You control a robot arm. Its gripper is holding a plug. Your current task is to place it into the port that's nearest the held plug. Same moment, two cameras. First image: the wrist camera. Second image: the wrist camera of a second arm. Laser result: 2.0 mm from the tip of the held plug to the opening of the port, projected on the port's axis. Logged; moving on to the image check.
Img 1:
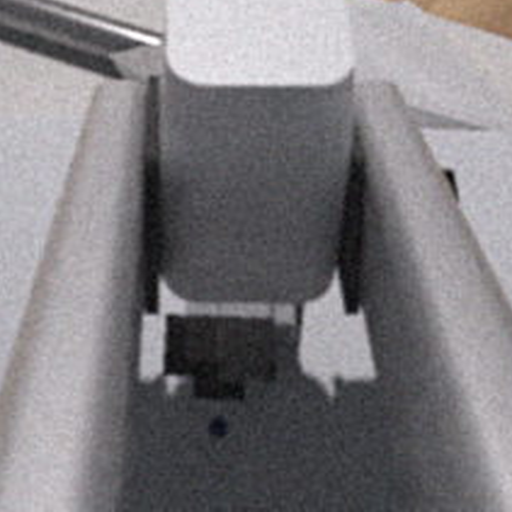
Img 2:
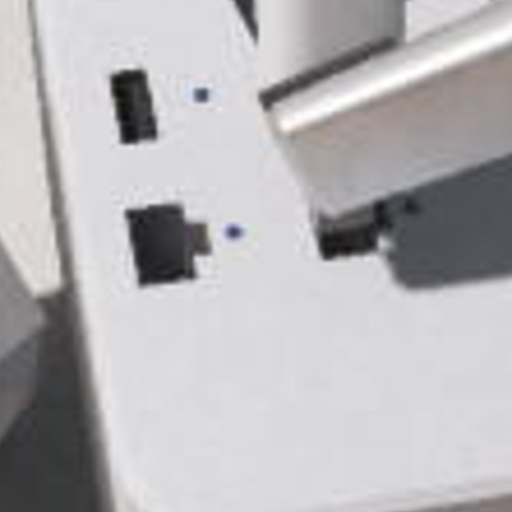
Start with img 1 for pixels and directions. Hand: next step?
Turn the plug 2 degrees clockwise, as seen from its rear end. Shift the plug 2 mm left and 1 mm to the near side. Then guide it straight in.
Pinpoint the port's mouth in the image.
(219, 346)
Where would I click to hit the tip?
(240, 332)
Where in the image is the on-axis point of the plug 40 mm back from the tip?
(256, 59)
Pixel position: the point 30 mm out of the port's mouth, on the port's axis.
(224, 164)
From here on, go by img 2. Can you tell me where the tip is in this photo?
(332, 193)
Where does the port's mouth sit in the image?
(340, 217)
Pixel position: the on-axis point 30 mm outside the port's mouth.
(346, 31)
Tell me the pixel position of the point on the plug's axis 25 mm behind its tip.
(329, 37)
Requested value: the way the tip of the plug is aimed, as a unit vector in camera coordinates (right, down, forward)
[0.01, 0.69, 0.73]
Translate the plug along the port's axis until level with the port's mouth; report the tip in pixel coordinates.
(332, 204)
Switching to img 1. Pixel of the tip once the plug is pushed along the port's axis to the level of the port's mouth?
(240, 342)
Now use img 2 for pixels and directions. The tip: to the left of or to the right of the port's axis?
Left
